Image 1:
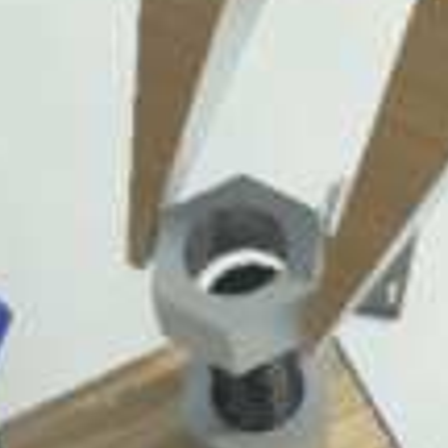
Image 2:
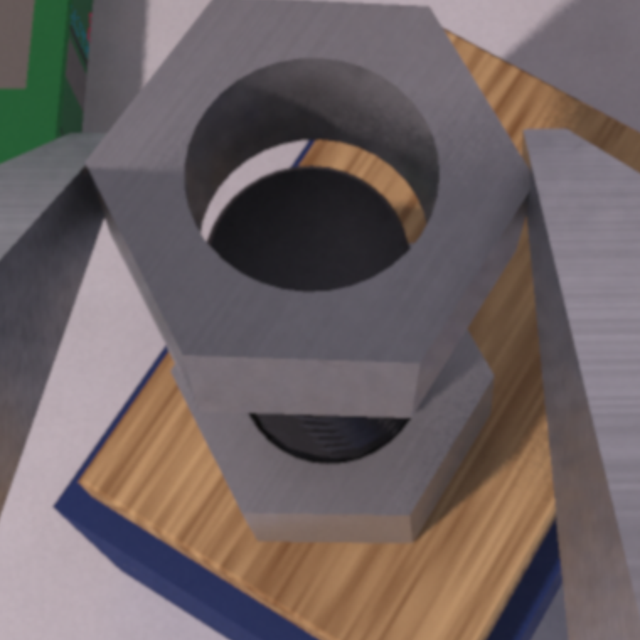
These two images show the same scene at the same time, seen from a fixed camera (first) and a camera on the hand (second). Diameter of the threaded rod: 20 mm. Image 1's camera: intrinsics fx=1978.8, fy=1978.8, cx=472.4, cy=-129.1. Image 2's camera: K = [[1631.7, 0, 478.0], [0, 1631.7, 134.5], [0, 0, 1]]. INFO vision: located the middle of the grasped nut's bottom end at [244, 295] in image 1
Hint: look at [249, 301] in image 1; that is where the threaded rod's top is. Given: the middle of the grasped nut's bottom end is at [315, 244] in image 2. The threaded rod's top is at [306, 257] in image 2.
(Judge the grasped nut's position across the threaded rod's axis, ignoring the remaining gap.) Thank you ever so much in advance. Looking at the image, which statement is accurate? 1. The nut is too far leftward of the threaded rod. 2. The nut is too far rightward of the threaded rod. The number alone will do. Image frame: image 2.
2

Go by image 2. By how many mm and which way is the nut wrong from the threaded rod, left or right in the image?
1.1 mm right

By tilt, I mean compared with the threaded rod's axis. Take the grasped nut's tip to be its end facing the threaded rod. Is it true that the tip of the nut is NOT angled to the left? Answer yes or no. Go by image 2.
no
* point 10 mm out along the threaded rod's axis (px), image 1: [247, 277]
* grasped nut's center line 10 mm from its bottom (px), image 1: [239, 269]
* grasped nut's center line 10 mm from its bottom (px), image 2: [313, 203]
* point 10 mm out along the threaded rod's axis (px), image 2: [297, 218]
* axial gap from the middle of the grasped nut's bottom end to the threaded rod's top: 2.4 mm
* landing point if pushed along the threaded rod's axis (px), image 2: [316, 253]
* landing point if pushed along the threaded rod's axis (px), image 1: [244, 301]

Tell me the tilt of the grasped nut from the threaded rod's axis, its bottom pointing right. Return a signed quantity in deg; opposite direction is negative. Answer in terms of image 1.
3

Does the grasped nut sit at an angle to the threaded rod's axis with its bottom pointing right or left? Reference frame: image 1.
right
